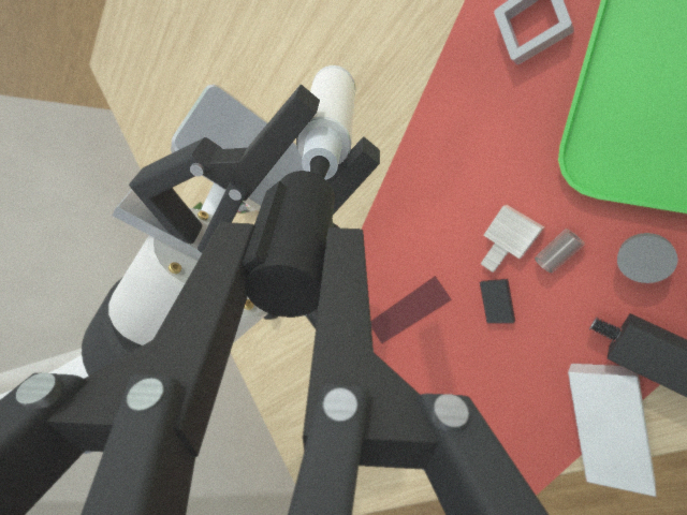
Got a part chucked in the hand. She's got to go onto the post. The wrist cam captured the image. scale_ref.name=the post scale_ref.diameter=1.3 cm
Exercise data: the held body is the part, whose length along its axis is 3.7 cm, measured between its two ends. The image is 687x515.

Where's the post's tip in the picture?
(317, 179)

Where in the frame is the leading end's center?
(305, 196)

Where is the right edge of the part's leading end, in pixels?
(334, 202)

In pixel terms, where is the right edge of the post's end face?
(323, 181)

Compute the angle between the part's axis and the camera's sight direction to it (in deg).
35 degrees

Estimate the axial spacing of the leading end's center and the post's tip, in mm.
10.1 mm

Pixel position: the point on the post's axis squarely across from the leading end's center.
(313, 198)

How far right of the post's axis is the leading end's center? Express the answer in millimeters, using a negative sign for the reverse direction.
-2.4

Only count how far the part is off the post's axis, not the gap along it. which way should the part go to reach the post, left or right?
right

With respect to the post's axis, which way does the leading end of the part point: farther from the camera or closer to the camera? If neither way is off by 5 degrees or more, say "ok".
ok
